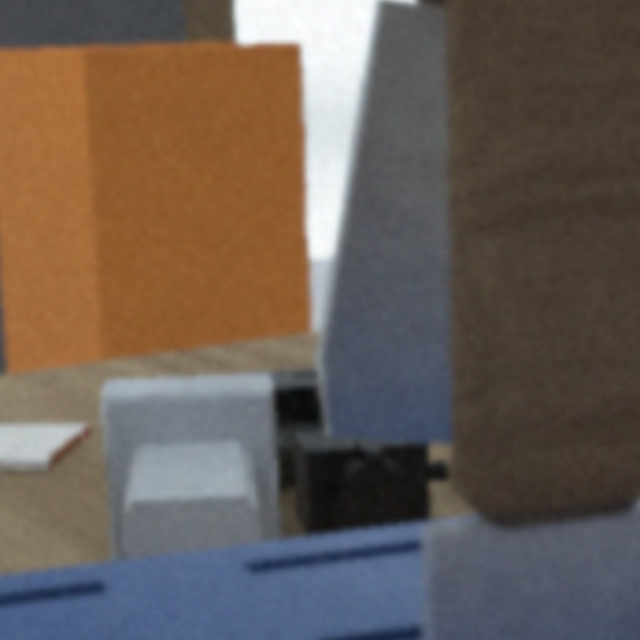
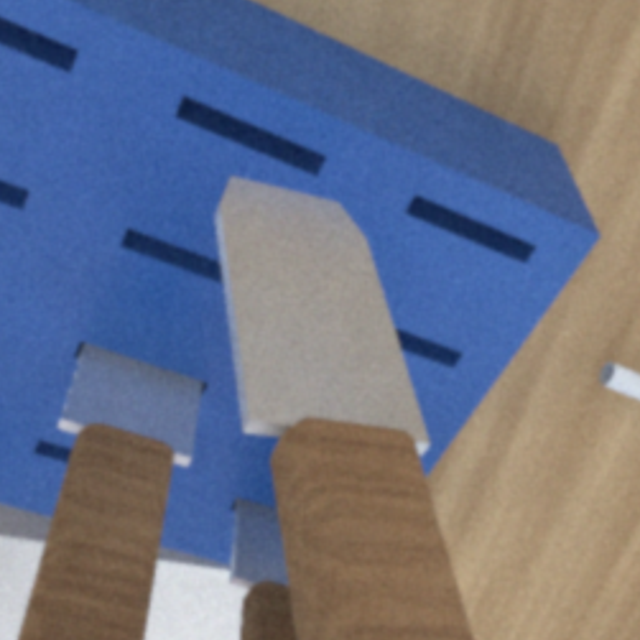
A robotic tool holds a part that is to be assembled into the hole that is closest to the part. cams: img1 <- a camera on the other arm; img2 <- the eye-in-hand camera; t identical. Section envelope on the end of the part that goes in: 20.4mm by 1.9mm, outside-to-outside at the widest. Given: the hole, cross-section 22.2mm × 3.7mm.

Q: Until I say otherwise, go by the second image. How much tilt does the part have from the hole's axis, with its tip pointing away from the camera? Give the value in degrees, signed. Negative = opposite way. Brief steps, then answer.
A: If it were straight, the part would be seen about 29° from end-on
It's seen about 36° from end-on
Its rear end leans 36 - 29 = 7° further from the camera, so its tip points nearer to the camera
Answer: -7
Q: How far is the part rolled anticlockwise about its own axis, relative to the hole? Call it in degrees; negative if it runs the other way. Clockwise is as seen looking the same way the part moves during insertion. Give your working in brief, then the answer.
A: Across its tip, its midline runs from x=229, y=178 to x=337, y=204
Matched to the hole, that would run from x=231, y=175 to x=335, y=207
So it's rolled about 4° anticlockwise
Answer: +4
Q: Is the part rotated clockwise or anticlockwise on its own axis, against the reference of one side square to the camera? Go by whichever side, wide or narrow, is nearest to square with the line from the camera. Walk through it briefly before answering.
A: Across its tip, its midline runs from x=229, y=178 to x=337, y=204
Square to the camera, that would run from x=228, y=204 to x=340, y=180
So it's rolled about 31° clockwise
Answer: clockwise
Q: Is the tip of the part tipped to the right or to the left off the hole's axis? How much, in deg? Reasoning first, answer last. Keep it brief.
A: Tip at x=284, y=192
50 mm back along its center line: x=351, y=485
If it were straight, that would be at x=273, y=449
The difference has a component of 82.9 px to the right
At about 10.38 px/mm, that's 82.9 / 10.38 = 8.0 mm
Its rear end leans asin(8.0 / 50) = 9° that way, so its tip points to the left
Answer: left, 9°
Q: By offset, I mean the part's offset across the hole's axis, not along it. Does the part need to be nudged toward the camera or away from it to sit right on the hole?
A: Toward it
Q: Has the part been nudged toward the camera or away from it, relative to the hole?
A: Away from it
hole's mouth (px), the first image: x=349, y=554
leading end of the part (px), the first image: x=396, y=439
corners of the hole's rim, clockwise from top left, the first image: x=242, y=562, x=441, y=537, x=454, y=546, x=252, y=573
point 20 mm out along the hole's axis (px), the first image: x=344, y=368
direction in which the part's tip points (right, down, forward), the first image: [-0.16, 0.97, 0.20]
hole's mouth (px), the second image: x=252, y=137
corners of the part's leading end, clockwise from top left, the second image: x=231, y=175, x=338, y=202, x=335, y=207, x=228, y=181
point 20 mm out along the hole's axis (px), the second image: x=244, y=205
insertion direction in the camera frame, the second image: [-0.08, -0.57, 0.82]
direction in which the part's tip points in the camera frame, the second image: [-0.22, -0.66, 0.72]
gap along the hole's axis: 11.9 mm
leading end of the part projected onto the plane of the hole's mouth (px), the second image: x=286, y=152
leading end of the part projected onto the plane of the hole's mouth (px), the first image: x=398, y=548
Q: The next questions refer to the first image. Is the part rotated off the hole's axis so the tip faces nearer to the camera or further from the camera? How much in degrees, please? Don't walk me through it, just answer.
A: nearer, 1°
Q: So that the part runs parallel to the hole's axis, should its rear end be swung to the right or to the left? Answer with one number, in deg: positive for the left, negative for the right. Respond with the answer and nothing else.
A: +11
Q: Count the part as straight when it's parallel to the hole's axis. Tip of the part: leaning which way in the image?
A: Left
